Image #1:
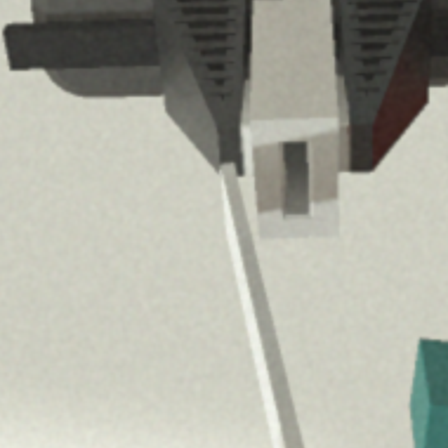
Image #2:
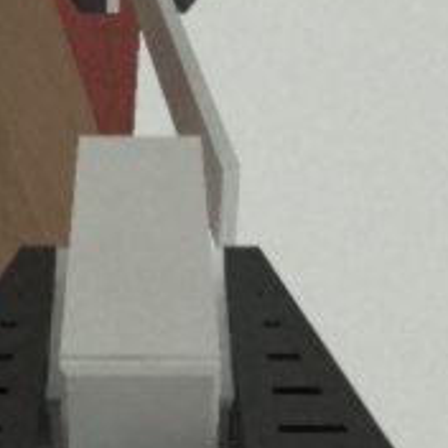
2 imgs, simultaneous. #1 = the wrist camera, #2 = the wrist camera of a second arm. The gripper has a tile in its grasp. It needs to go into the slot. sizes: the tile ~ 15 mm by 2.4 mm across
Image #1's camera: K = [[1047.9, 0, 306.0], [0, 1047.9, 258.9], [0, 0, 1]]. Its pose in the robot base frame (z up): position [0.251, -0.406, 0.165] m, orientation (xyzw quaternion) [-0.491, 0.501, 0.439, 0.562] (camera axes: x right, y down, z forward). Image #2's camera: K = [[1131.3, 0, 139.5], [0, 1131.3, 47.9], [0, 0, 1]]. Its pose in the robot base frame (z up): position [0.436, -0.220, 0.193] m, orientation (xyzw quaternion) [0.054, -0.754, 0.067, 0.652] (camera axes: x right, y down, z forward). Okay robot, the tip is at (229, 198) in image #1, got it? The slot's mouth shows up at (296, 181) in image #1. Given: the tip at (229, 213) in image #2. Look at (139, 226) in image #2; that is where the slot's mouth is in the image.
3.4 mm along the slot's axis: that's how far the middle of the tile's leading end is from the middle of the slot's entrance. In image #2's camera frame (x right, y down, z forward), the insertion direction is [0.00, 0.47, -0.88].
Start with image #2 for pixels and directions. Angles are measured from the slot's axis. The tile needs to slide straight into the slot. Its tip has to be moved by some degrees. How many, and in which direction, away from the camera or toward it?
4 degrees, toward the camera.
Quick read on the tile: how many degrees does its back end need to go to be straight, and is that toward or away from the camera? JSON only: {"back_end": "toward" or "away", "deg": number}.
{"back_end": "away", "deg": 4}
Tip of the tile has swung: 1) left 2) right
2
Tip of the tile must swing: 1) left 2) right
1
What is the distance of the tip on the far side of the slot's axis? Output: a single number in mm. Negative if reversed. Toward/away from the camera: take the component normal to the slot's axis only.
+1
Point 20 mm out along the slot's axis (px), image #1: (298, 259)
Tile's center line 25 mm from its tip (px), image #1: (251, 290)
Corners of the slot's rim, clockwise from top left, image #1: (282, 144), (307, 143), (309, 216), (286, 217)
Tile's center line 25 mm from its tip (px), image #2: (189, 106)
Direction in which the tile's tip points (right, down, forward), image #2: [0.17, 0.52, -0.83]
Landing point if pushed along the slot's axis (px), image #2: (231, 229)
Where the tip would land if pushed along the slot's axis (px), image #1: (230, 185)
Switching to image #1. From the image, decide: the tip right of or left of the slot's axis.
Left
